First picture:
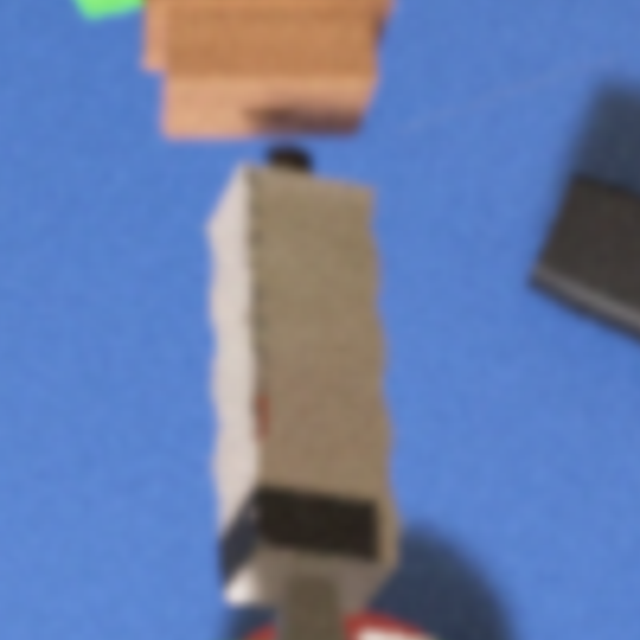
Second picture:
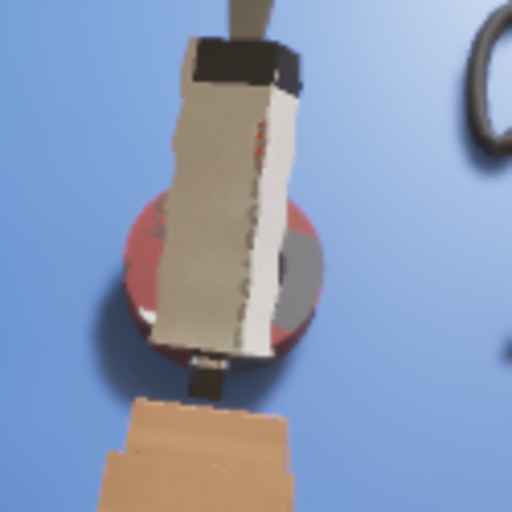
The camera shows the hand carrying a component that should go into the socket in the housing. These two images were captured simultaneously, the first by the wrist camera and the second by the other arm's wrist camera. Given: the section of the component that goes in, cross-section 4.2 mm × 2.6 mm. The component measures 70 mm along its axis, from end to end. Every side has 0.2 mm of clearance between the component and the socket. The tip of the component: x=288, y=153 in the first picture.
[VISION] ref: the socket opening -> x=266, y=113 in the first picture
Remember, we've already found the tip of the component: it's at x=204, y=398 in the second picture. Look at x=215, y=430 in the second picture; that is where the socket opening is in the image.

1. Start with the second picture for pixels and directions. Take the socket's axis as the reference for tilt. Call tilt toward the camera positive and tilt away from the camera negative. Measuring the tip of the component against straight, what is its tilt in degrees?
-23.1°
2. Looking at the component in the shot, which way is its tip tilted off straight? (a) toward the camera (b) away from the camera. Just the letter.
b
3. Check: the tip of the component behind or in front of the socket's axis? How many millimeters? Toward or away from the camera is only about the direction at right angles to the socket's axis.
behind, 0.2 mm
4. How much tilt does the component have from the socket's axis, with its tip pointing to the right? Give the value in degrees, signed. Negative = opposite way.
2.2
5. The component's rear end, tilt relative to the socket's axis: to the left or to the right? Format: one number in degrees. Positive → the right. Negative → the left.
-2.2
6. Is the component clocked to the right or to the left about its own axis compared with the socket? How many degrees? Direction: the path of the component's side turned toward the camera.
Hard to tell from this view: probably between 48.0 degrees left and 3.0 degrees right. I'd look again from closer, or from another side.
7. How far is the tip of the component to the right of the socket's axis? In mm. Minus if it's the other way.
-1.8
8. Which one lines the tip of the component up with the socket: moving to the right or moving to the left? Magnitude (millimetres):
right, 1.8 mm
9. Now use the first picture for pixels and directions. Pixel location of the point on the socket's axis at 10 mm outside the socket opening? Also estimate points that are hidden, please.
x=269, y=228
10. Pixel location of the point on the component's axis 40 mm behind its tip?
x=308, y=576
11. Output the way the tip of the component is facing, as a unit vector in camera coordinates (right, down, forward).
[0.00, -0.87, 0.50]
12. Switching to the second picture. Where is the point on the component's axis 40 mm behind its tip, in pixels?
x=245, y=50
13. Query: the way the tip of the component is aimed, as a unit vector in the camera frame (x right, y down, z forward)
[-0.11, 0.99, 0.10]
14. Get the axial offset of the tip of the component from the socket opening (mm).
3.5 mm
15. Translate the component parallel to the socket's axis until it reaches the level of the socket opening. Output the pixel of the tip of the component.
x=200, y=428
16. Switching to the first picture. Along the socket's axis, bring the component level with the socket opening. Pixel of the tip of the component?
x=287, y=112
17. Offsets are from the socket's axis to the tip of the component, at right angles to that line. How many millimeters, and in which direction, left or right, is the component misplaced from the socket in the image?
1.8 mm, right
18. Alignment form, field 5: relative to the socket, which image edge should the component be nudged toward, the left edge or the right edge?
Left edge
